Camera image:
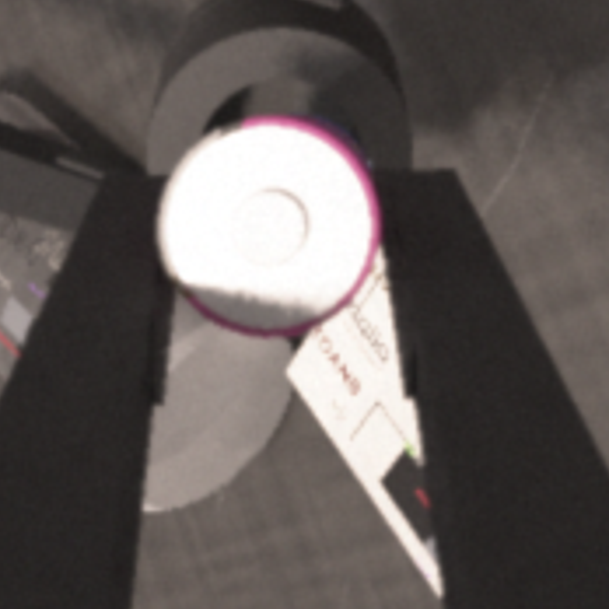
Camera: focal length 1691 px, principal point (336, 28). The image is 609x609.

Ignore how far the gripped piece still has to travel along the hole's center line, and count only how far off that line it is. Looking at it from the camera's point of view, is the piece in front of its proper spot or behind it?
front
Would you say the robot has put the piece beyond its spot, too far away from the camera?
No
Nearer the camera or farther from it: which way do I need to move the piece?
Farther from it.
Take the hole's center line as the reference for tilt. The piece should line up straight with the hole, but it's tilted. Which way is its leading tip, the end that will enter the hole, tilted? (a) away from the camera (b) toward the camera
a
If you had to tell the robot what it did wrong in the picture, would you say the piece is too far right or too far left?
I'd say it's too far right.
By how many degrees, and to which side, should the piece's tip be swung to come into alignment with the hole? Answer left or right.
2 degrees, left
